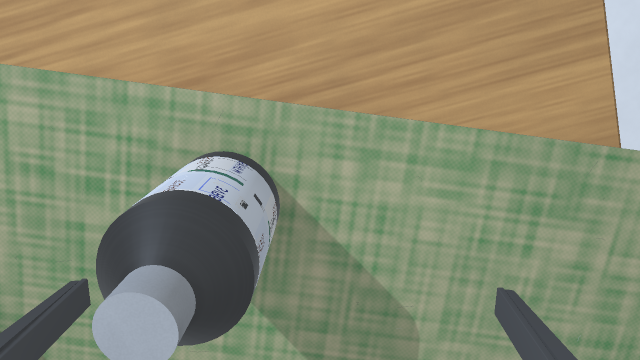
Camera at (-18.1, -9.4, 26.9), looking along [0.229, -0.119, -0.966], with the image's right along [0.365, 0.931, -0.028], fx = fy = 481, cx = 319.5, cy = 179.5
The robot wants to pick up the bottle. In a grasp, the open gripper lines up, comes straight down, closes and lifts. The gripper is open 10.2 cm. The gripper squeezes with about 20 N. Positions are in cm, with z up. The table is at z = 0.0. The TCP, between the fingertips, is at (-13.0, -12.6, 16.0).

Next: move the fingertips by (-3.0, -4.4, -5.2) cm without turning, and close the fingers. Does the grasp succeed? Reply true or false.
false

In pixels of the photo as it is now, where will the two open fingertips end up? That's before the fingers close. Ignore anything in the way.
(12, 188) and (298, 193)

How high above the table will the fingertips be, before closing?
10.7 cm

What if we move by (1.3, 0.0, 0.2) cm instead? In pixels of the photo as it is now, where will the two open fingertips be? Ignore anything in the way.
(110, 338) and (512, 347)

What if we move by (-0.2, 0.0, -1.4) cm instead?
(111, 260) and (476, 268)

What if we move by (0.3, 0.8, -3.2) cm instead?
(167, 243) and (491, 249)

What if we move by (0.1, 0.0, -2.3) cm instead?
(128, 258) and (471, 265)
